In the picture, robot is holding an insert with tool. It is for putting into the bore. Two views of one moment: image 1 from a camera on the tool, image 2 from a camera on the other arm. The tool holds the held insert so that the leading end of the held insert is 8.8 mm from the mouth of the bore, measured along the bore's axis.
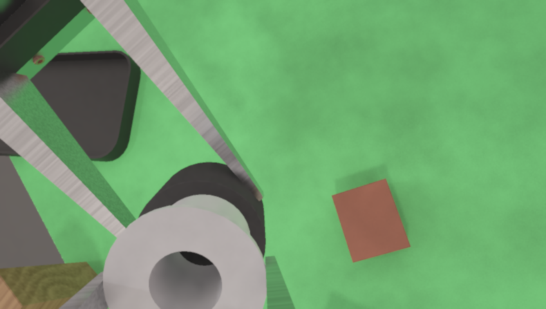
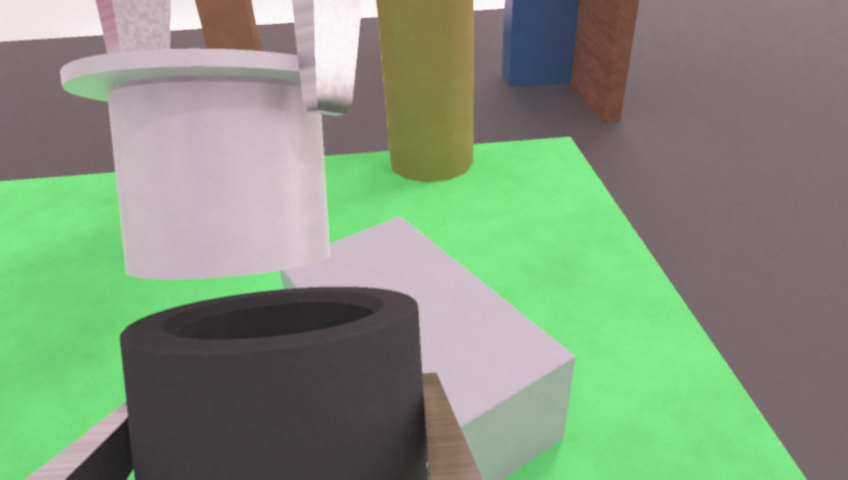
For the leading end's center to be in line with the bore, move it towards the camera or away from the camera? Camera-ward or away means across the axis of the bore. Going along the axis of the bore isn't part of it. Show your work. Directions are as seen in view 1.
View 1: leading end at [203, 239], bore at [199, 244]
View 2: leading end at [233, 261], bore at [277, 311]
Let g be the gap along the axis, d the offset away from view 1's camera, and s the offset to the right in view 1
s ≈ 0.7 mm
In view 1 it looks -1.8 mm out along the axis: 0.43 g + 0.9 d - 0.01 s = -1.8
In view 2 it looks 8.4 mm out along the axis: 0.98 g + 0.05 d + 0.18 s = 8.4
Solving: g = 8.8 mm, d = -6.2 mm
Answer: Away
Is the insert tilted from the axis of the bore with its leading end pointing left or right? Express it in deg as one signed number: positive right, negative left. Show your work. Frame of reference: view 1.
Leading end at [203, 239]
20 mm back along its center line: [191, 269]
If it were straight, that would be at [193, 270]
The difference has a component of 1.7 px left
At about 3.74 px/mm, that's 1.7 / 3.74 = 0.5 mm
Its tail end leans asin(0.5 / 20) = 1° that way, so its leading end points right
Answer: 1
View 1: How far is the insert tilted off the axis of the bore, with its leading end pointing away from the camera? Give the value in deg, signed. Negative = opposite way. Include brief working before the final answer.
Leading end at [203, 239]
20 mm back along its center line: [191, 269]
If it were straight, that would be at [193, 270]
The difference has a component of 0.0 px towards the camera
At about 3.44 px/mm, that's 0.0 / 3.44 = 0.0 mm
Its tail end leans asin(0.0 / 20) = 0° that way
Answer: 0
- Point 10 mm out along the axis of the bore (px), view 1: [195, 257]
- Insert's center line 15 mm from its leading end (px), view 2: [225, 165]
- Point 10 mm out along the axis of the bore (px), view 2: [272, 250]
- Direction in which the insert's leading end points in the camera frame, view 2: [0.04, 0.99, 0.11]
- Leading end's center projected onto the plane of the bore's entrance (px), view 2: [237, 316]
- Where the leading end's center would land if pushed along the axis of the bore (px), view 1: [207, 229]
